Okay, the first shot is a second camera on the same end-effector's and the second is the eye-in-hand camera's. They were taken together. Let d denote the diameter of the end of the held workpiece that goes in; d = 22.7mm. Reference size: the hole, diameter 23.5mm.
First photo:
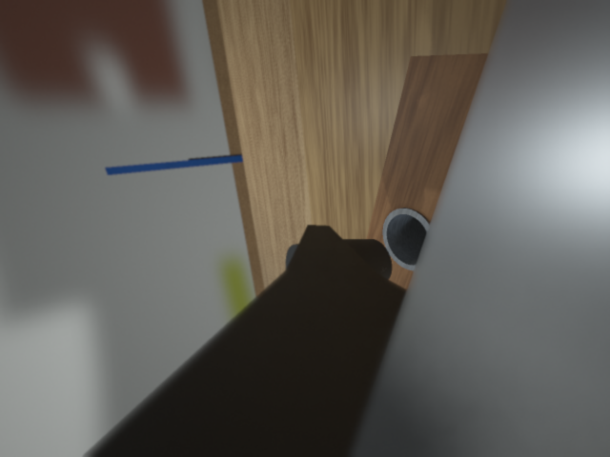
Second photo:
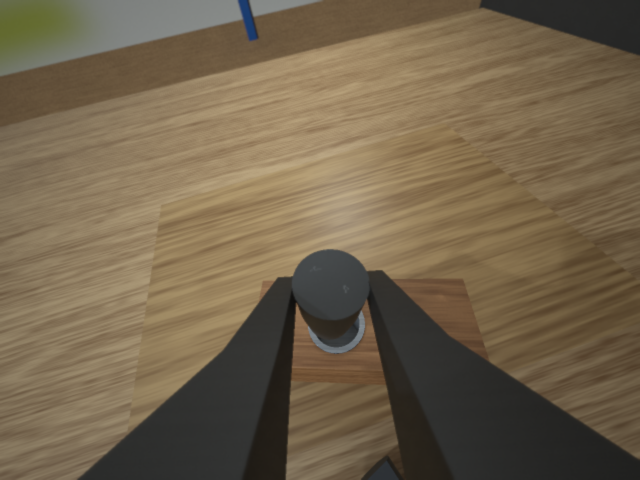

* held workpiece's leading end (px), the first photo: [374, 261]
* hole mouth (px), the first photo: [406, 239]
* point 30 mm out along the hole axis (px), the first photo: [351, 257]
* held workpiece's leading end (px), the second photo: [329, 316]
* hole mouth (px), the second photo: [336, 322]
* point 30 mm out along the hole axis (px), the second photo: [330, 299]
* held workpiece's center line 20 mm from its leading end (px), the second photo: [329, 298]
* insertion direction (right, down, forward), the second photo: [0.12, 0.58, 0.80]
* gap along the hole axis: 22.0 mm
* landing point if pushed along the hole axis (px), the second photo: [333, 331]
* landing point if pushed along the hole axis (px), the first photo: [413, 247]

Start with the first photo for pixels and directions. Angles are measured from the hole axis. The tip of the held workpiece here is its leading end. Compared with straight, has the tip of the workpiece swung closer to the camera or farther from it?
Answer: farther

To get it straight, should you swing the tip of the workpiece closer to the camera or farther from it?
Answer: closer

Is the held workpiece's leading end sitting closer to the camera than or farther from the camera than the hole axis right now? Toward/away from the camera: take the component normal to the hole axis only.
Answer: closer
